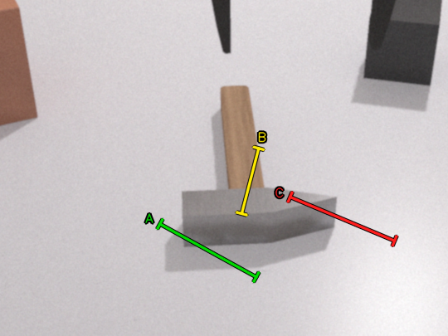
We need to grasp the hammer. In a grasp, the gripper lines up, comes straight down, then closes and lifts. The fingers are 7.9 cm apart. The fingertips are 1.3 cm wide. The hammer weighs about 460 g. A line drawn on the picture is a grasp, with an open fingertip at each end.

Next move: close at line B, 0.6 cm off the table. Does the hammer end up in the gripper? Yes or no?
No
